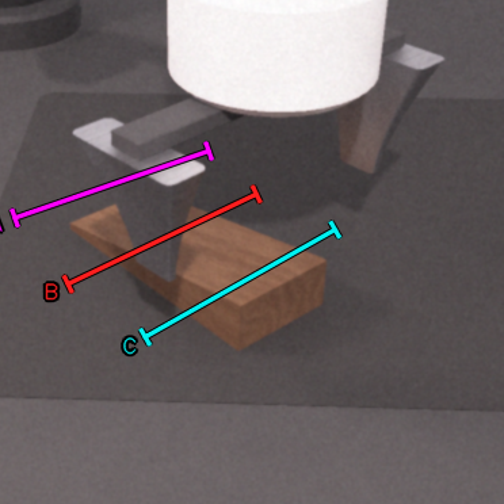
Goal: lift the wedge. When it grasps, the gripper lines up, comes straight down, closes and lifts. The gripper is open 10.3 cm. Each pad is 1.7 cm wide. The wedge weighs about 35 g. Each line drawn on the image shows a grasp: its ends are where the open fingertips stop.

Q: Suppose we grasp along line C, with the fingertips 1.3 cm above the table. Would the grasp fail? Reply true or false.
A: false
